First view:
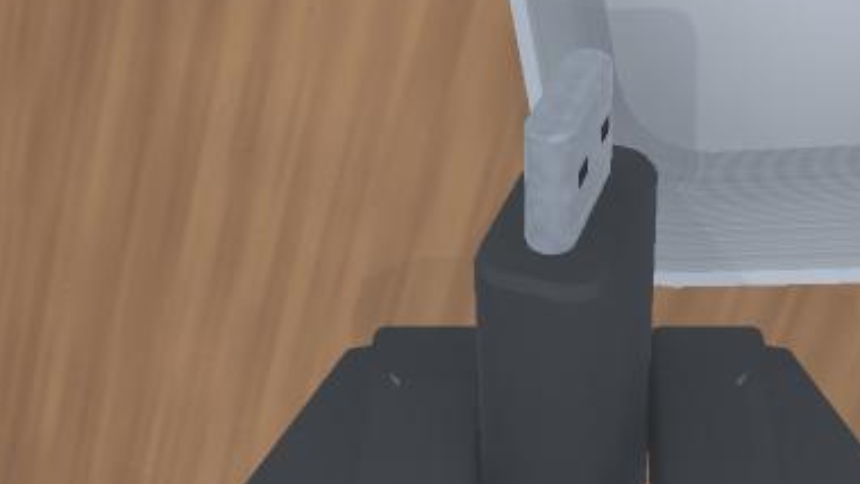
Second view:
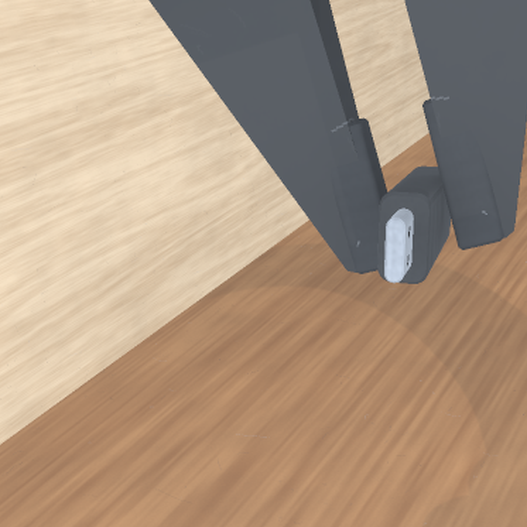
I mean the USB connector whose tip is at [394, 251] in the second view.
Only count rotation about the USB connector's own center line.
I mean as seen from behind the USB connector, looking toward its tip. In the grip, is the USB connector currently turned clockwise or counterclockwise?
Counterclockwise

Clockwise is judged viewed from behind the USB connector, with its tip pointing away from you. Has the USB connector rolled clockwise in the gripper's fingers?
No

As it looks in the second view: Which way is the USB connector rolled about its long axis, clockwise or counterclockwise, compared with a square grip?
Clockwise
